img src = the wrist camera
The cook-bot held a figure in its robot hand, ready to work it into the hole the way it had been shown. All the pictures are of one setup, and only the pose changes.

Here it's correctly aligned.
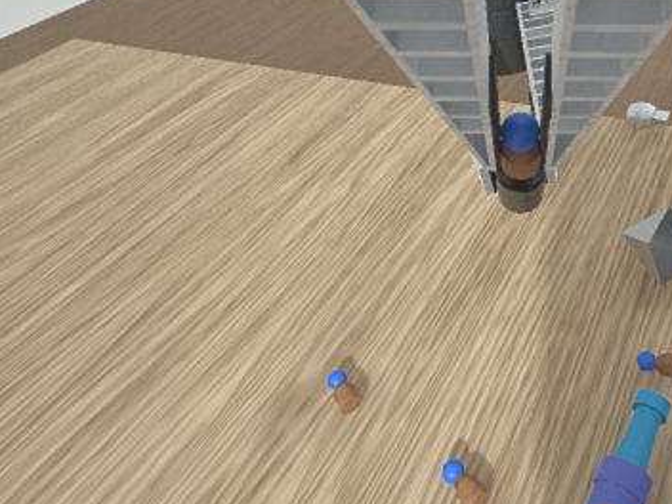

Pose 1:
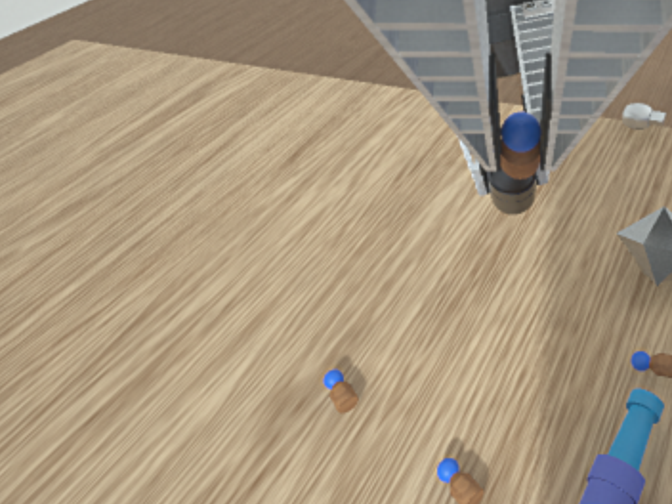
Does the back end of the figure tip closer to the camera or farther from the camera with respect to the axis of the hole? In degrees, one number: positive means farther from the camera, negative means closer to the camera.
0
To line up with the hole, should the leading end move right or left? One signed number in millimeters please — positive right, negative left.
-3
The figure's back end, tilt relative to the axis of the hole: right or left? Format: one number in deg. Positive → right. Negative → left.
1
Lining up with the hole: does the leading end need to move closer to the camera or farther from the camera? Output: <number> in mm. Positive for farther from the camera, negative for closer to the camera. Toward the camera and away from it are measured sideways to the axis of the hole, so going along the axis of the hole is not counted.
0

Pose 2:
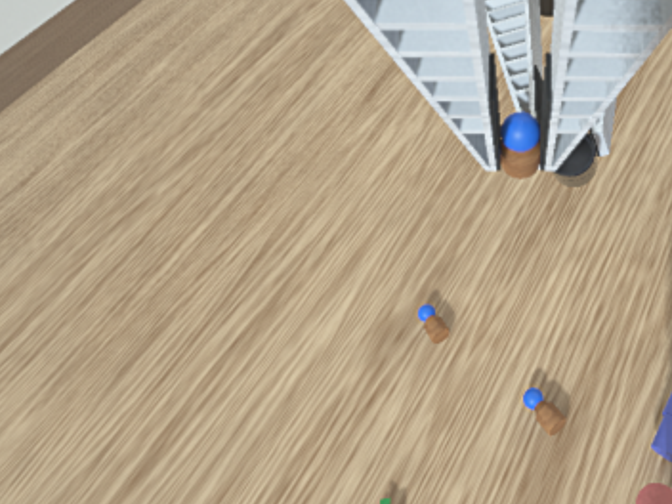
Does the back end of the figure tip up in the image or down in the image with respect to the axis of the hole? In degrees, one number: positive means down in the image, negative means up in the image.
-11
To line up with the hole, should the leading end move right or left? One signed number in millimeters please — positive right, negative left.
16
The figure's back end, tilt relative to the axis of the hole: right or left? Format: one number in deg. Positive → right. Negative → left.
9
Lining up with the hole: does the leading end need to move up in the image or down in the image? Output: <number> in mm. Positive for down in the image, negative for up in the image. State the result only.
-4

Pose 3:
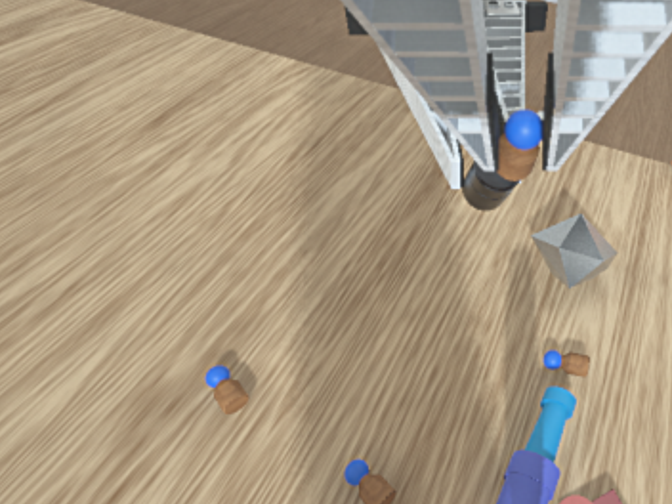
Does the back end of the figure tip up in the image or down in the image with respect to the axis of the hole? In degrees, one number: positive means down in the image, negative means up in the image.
-5
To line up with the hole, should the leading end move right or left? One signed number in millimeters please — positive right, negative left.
-2
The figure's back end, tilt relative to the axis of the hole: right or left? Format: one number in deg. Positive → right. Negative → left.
-7
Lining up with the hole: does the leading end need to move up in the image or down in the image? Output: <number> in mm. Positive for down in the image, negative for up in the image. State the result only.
-3

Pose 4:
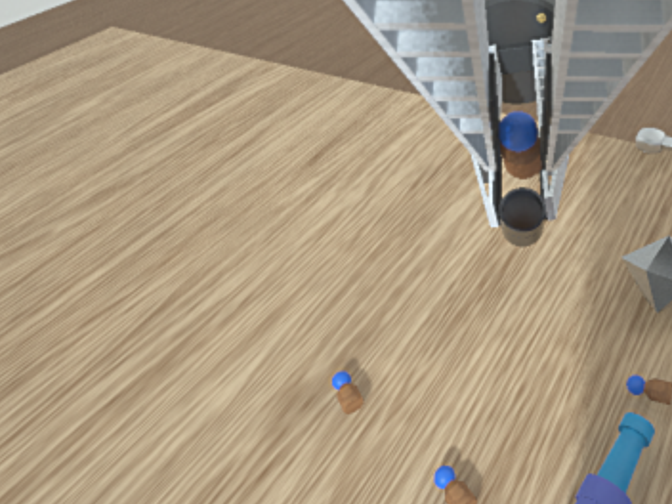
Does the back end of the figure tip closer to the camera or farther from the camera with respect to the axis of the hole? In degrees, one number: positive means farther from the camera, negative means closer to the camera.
0
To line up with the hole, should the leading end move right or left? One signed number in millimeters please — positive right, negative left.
0
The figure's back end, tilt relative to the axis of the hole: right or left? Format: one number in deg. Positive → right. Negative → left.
-5
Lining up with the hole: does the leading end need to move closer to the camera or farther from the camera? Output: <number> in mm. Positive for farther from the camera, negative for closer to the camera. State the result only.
-8

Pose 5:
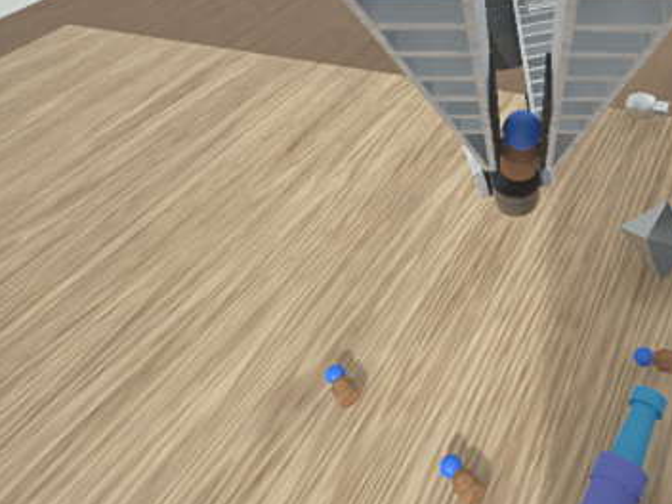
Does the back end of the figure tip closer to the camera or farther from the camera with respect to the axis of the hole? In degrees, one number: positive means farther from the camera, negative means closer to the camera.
6
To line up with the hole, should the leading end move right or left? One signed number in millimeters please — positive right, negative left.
-1
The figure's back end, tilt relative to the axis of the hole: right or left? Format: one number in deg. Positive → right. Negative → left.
3
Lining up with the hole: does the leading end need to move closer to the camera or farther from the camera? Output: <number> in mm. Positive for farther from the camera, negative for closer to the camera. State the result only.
-2

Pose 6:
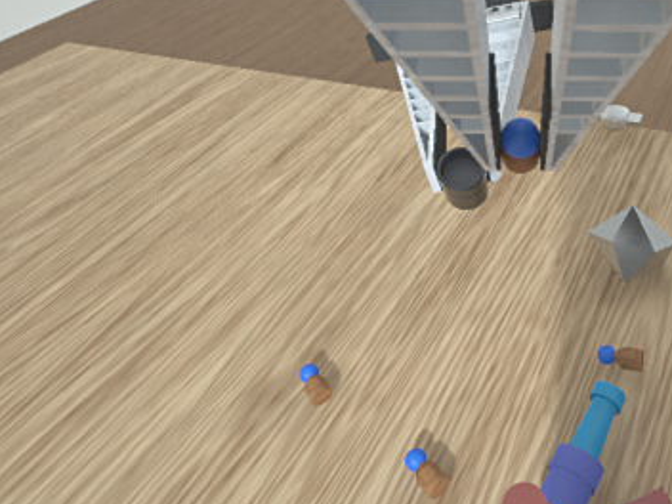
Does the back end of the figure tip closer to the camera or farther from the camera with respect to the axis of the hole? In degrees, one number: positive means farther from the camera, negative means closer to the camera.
-11
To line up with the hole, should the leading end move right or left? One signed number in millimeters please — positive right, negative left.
-21
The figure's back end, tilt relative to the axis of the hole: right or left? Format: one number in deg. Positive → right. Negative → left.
-2
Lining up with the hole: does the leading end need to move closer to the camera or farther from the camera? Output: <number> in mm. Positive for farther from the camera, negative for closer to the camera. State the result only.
6

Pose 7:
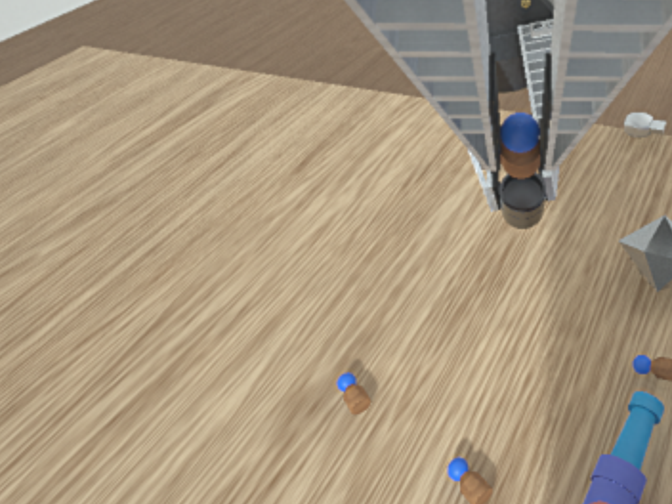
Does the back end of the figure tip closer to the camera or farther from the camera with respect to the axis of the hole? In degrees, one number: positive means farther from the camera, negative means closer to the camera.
-1
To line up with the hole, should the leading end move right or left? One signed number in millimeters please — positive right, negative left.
1
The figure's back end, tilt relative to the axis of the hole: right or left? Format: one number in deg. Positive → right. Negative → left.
-1
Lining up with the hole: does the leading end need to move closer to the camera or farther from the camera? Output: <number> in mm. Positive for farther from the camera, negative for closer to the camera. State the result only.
-2
